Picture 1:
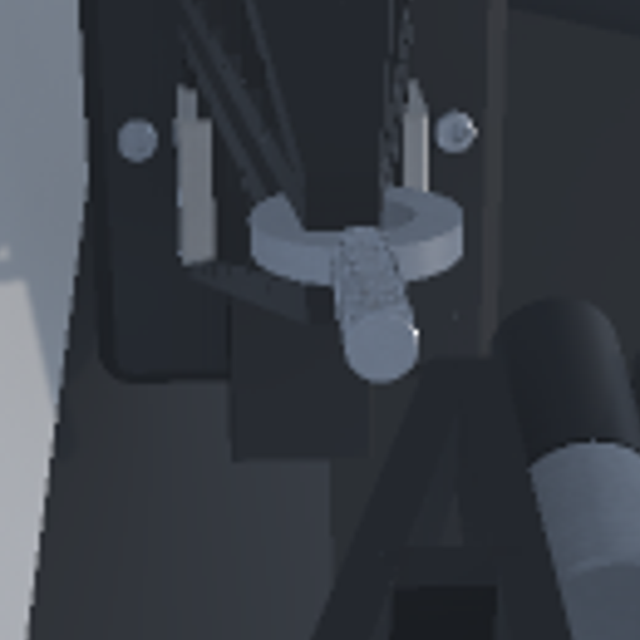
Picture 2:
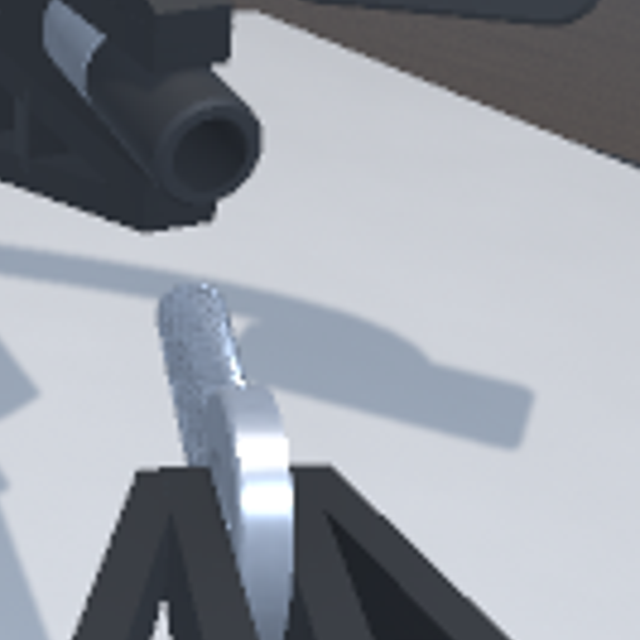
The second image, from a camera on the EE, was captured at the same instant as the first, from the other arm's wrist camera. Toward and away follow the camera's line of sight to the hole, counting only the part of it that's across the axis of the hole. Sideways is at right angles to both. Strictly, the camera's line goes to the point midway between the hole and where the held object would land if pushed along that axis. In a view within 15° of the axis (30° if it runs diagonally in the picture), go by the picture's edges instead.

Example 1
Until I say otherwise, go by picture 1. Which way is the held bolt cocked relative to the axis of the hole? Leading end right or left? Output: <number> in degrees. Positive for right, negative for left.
+3

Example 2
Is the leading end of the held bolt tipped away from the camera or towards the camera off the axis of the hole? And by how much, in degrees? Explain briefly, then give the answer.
Leading end at (382, 348)
20 mm back along its center line: (360, 250)
If it were straight, that would be at (363, 185)
The difference has a component of 57.9 px away from the camera
At about 11.42 px/mm, that's 57.9 / 11.42 = 5.1 mm
Its rear end leans asin(5.1 / 20) = 15° that way, so its leading end points towards the camera
=> Towards, 15 deg

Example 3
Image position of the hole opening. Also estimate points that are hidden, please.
(551, 346)

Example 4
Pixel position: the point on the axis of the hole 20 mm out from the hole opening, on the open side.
(512, 180)

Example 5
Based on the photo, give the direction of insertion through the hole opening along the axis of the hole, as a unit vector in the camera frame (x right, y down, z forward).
[0.01, 0.61, -0.79]

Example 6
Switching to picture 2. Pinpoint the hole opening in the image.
(210, 155)

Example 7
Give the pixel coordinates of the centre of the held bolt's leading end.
(190, 310)

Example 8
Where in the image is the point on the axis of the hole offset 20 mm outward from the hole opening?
(341, 301)

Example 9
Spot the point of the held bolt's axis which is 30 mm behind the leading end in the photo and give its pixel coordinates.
(256, 587)

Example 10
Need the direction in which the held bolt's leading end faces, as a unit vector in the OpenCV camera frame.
[0.01, -0.61, 0.79]

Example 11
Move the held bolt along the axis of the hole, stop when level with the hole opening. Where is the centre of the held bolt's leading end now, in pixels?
(177, 293)

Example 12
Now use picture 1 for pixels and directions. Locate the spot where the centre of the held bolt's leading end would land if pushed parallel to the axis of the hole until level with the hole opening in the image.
(384, 371)

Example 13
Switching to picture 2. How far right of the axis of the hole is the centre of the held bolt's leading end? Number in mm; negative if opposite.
-7.7

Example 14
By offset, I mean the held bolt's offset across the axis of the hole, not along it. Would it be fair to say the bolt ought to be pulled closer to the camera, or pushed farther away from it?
pulled

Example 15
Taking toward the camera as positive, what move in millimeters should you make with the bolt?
7.4 mm
